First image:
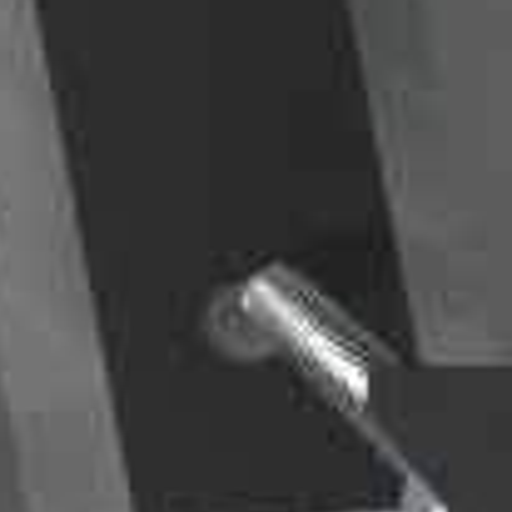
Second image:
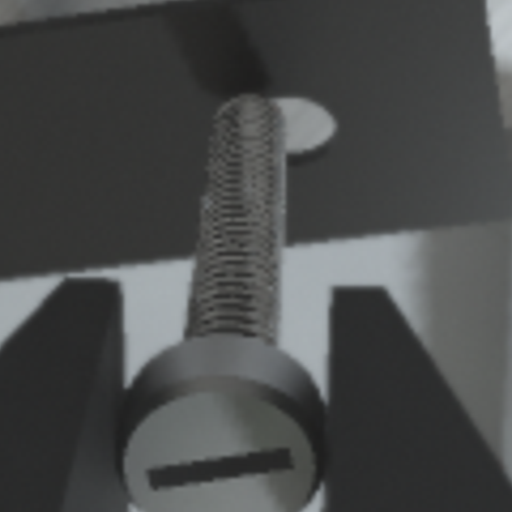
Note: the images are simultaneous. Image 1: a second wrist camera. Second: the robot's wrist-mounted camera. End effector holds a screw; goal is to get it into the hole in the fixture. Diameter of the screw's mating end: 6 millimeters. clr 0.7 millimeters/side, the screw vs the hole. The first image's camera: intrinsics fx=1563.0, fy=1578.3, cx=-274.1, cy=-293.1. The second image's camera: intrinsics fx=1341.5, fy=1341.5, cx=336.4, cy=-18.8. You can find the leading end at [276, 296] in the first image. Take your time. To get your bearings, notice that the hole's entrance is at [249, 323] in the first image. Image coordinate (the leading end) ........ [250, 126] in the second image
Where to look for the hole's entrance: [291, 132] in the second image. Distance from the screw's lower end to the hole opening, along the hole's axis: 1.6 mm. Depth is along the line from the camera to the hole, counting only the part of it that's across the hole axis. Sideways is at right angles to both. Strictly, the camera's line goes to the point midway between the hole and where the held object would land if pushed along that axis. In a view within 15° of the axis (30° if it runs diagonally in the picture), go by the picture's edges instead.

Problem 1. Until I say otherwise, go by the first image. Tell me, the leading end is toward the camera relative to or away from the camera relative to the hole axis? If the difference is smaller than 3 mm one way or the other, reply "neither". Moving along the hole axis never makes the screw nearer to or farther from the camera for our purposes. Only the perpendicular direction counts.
neither
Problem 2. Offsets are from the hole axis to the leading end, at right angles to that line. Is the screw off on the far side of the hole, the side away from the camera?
No
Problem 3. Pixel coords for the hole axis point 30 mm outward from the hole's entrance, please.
[316, 490]
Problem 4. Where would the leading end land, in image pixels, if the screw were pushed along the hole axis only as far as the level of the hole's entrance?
[273, 289]
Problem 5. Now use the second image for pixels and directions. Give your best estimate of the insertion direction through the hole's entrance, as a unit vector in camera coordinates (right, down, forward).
[0.01, -0.58, 0.82]
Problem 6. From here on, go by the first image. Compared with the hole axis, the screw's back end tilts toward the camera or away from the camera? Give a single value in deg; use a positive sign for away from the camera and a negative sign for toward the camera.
6
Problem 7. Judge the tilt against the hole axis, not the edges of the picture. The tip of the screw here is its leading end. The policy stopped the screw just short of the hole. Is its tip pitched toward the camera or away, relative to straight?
Its tip is pitched toward the camera.
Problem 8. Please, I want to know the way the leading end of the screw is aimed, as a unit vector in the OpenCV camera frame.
[-0.05, -0.02, 1.00]
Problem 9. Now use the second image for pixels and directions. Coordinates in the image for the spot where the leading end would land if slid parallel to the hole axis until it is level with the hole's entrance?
[252, 112]
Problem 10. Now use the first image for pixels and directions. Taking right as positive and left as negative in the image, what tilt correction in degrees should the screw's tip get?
11°
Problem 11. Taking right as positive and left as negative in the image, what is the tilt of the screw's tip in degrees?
-11°
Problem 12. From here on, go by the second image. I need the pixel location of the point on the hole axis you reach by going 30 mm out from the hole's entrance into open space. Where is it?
[274, 449]
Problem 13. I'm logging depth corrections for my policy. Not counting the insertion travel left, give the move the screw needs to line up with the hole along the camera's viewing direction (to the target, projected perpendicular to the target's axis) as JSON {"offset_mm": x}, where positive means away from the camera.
{"offset_mm": 1.9}
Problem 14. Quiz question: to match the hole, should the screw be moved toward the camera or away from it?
Away from it
